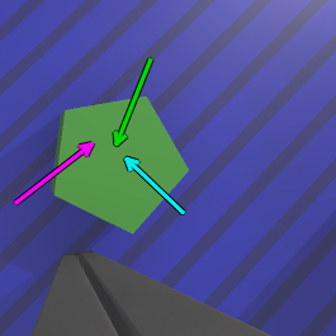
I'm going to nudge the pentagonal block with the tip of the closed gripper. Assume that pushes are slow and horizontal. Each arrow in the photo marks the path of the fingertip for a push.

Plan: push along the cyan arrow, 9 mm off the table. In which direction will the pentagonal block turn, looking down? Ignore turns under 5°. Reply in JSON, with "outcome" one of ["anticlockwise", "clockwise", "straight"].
{"outcome": "anticlockwise"}
